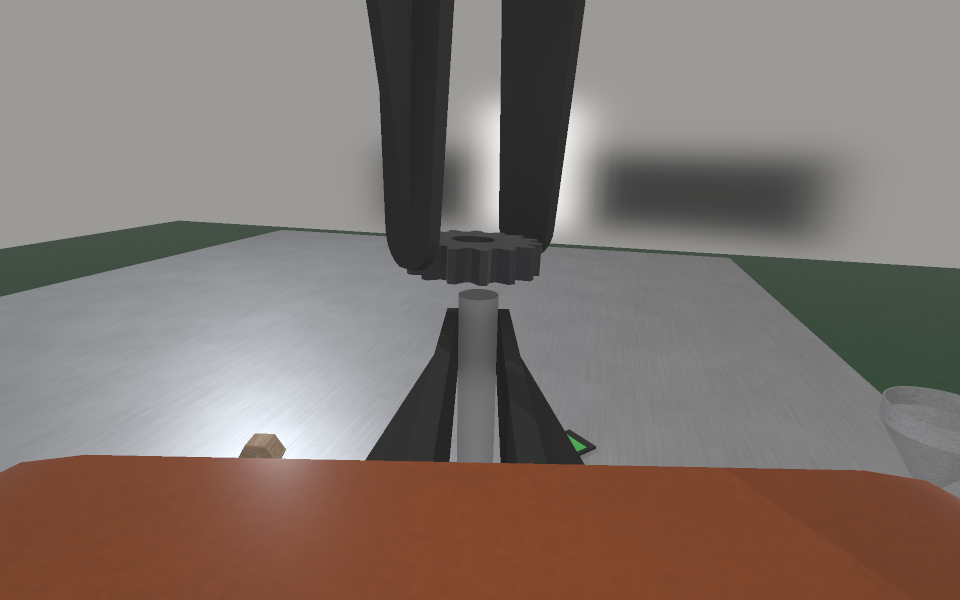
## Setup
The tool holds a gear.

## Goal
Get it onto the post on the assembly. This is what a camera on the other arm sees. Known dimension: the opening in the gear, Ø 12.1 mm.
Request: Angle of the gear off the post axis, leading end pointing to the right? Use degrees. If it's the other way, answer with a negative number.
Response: -1
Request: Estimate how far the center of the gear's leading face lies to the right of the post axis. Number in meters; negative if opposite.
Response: -0.0019
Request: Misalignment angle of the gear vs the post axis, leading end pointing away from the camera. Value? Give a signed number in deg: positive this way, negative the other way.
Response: -2
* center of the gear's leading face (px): (472, 270)
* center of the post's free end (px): (478, 294)
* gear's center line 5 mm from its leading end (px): (472, 252)
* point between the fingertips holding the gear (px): (472, 261)
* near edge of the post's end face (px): (478, 300)
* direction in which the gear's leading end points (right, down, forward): [-0.04, 0.96, 0.26]
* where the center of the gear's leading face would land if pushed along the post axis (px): (471, 294)
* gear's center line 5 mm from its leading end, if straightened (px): (472, 252)
